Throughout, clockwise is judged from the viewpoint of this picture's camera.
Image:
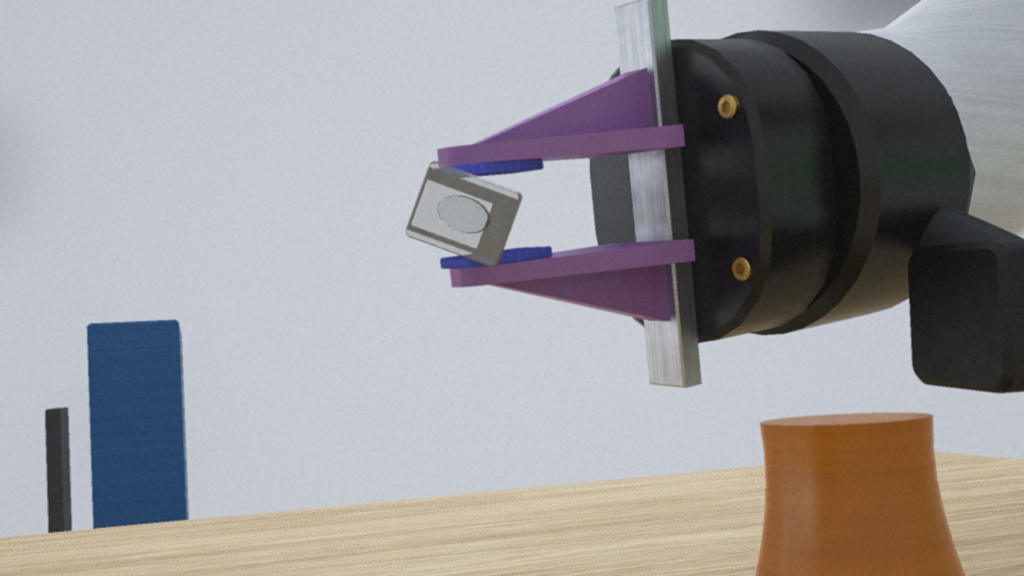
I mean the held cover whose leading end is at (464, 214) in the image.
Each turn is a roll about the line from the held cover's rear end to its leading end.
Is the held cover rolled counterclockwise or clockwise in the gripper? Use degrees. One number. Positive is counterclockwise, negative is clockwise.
-26
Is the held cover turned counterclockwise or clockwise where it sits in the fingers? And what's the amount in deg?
Clockwise, 26°
